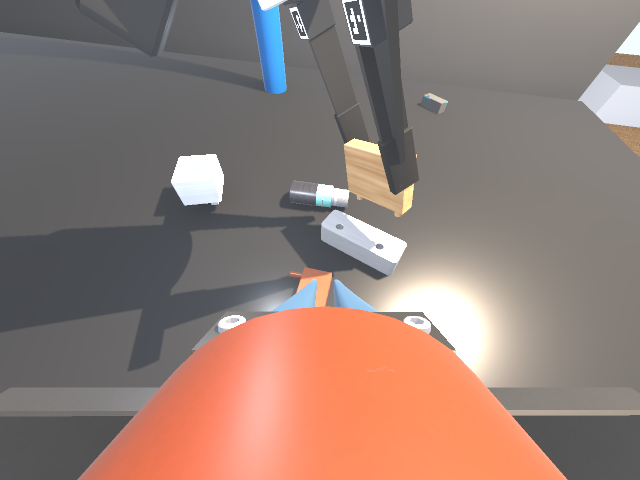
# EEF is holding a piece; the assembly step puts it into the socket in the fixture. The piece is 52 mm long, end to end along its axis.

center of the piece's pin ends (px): (378, 206)
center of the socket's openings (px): (359, 236)
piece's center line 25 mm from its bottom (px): (377, 181)
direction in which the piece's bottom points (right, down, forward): [0.15, 0.70, 0.70]
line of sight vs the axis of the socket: 40°
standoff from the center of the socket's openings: 25 mm
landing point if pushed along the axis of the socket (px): (372, 225)
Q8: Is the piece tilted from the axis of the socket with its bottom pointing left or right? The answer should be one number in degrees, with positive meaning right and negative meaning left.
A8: +12
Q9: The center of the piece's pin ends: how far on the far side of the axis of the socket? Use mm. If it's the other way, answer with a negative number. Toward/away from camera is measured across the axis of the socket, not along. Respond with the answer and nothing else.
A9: +16
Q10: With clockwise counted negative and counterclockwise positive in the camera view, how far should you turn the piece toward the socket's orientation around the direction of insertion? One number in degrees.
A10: +14°
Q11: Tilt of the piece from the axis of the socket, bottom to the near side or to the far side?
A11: near side
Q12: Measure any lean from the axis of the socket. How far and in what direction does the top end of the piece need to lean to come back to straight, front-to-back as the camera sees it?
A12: 4° toward the camera
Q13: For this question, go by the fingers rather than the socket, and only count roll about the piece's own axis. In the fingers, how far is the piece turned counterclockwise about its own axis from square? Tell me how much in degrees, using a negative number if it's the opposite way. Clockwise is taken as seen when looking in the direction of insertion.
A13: +21
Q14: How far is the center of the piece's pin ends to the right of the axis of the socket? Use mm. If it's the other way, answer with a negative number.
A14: +10
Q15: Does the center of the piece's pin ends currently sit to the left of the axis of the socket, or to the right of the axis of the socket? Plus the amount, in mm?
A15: 10 mm right
